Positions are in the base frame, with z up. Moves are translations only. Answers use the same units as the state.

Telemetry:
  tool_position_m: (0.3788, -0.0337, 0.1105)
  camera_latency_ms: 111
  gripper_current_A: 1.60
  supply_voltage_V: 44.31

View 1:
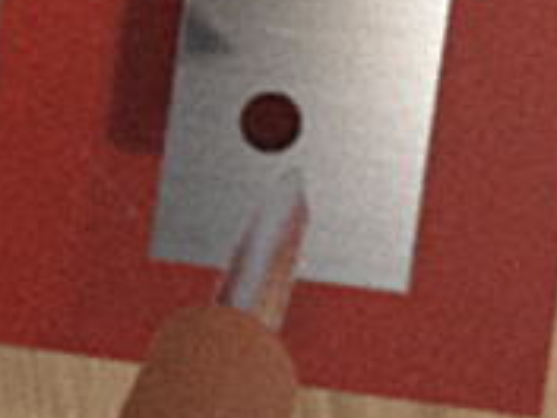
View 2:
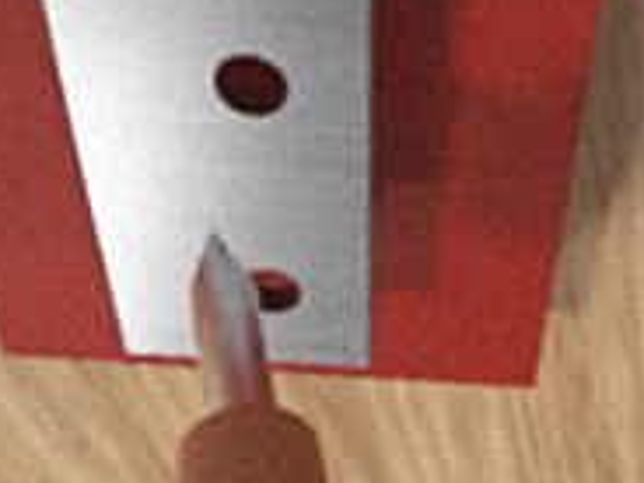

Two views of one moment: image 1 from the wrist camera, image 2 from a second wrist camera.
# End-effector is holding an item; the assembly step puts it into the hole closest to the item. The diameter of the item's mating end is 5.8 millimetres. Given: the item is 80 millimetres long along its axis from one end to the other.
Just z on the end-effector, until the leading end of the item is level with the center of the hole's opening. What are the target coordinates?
(0.3788, -0.0337, 0.0926)
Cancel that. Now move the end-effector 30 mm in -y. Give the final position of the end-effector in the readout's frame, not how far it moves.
(0.3788, -0.0637, 0.1105)
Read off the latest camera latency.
111 ms
